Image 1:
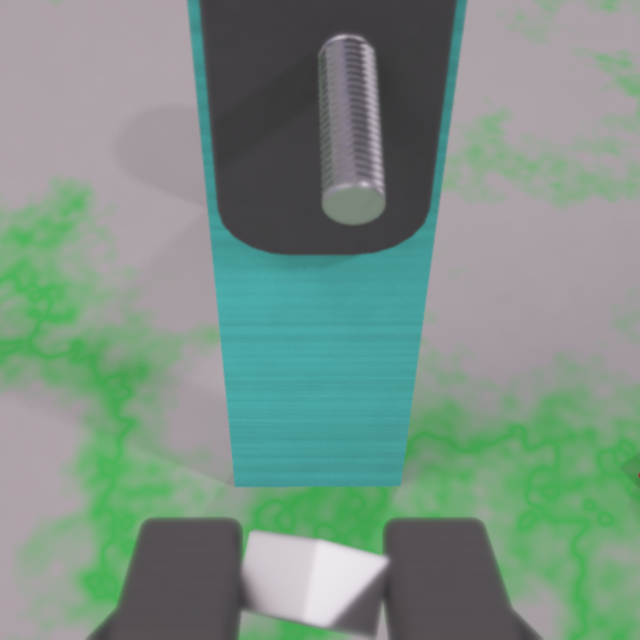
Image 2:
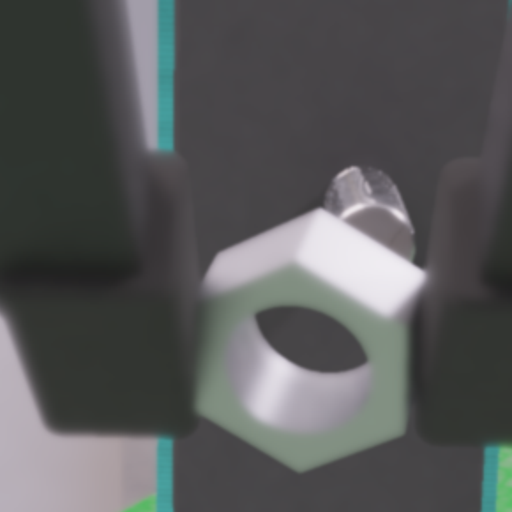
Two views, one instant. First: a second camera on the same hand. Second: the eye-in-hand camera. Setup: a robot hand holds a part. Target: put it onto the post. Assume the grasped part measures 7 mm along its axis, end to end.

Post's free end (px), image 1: [354, 205]
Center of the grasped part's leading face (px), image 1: [320, 547]
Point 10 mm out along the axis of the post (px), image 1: [357, 270]
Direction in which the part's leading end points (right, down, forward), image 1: [0.20, -0.90, 0.39]
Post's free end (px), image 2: [371, 246]
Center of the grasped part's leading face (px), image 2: [321, 313]
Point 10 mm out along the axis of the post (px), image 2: [376, 266]
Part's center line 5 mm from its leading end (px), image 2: [304, 354]
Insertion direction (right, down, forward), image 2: [-0.02, -0.26, 0.97]
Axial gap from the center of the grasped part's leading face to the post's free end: 45 mm
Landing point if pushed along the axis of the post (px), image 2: [317, 210]
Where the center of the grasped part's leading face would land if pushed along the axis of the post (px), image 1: [314, 189]

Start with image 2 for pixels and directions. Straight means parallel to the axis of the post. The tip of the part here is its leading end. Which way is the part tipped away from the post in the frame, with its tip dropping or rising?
rising

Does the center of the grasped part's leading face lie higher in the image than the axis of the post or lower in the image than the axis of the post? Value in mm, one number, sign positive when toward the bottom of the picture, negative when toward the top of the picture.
-3

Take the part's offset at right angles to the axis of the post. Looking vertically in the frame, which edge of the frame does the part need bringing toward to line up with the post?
The bottom edge

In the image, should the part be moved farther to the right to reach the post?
Yes

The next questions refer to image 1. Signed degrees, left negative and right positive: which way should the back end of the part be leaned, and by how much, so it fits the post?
+12.4°

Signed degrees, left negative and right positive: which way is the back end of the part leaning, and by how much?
-12.4°
